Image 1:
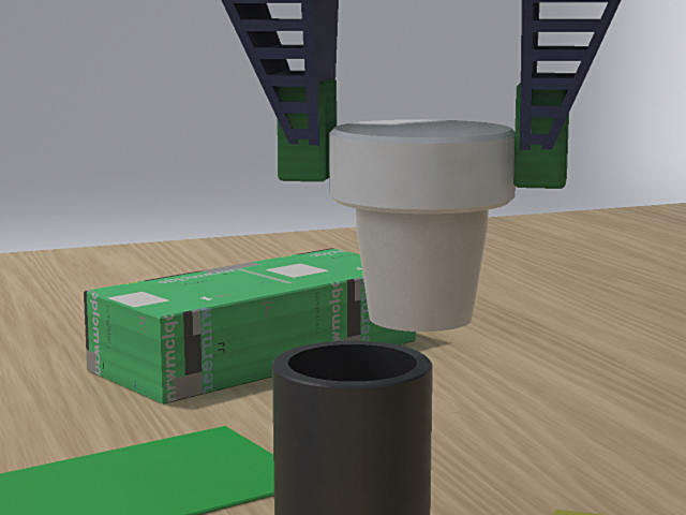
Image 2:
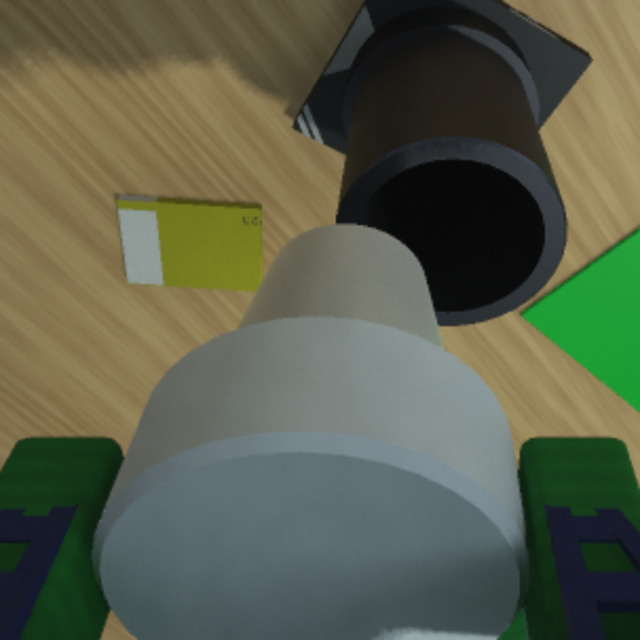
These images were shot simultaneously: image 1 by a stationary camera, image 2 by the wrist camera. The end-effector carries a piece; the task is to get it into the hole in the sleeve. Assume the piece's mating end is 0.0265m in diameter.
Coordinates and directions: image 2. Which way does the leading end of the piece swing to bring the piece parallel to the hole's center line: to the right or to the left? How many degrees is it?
0°

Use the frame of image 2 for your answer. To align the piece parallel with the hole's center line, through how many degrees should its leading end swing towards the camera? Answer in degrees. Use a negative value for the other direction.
0

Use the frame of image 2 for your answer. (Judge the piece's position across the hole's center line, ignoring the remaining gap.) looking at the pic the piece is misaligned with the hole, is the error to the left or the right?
to the left

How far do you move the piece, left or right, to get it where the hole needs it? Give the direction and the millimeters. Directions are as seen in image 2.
14 mm right

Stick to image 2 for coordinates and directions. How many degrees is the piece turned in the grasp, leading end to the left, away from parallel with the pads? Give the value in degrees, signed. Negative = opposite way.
0
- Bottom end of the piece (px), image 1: (420, 318)
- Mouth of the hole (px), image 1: (352, 362)
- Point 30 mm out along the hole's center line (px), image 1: (352, 220)
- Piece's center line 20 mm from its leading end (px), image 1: (421, 221)
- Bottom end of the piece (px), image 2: (346, 289)
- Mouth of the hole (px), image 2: (451, 240)
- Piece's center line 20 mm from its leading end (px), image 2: (332, 412)
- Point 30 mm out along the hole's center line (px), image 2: (465, 407)
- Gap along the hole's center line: 0.010 m
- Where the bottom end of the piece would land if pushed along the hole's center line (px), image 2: (352, 243)
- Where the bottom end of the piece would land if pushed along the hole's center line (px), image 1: (420, 365)
